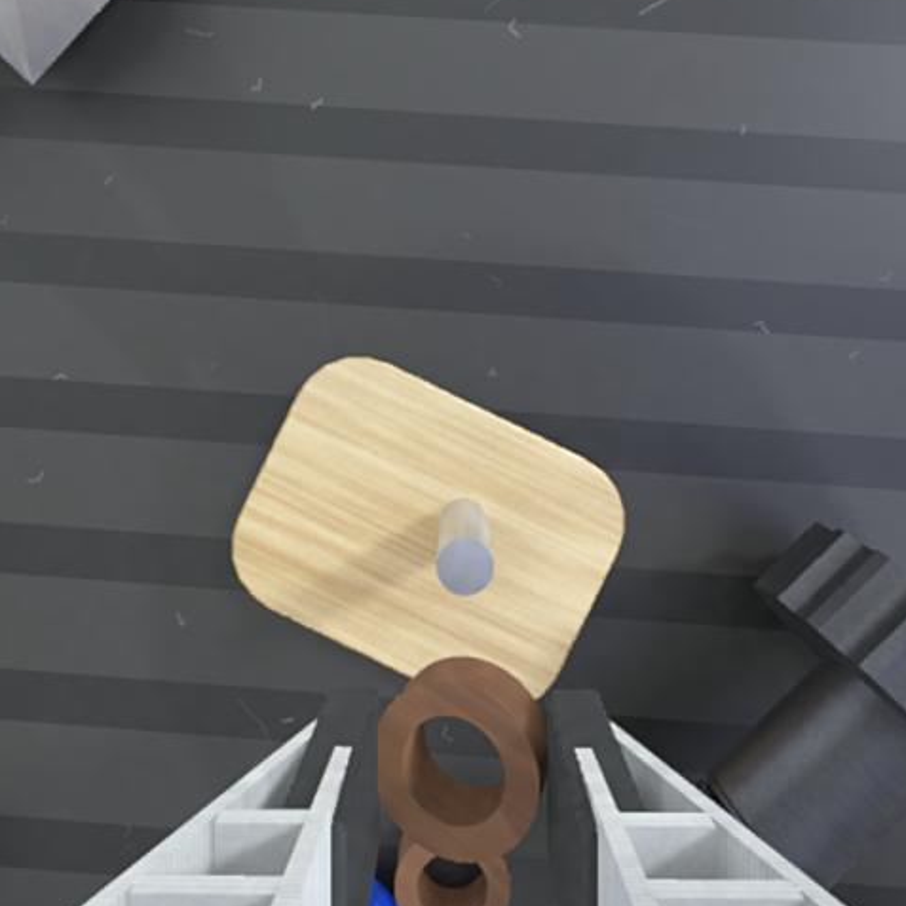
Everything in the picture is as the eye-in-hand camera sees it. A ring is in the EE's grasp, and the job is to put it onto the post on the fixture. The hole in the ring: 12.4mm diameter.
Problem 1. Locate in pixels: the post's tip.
[465, 567]

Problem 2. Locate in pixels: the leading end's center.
[471, 736]

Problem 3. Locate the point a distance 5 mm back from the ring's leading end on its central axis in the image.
[459, 757]

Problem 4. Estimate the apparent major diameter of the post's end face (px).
58 px

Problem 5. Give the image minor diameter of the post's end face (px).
57 px

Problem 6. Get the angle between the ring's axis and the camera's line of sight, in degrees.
31°

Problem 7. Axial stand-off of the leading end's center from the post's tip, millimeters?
7.7 mm

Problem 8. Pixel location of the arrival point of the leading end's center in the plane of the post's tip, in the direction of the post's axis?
[470, 706]

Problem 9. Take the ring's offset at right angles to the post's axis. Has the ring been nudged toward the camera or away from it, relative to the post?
Away from it

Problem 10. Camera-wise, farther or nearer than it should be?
Farther

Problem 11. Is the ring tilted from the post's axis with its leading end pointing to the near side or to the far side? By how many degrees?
far side, 2°
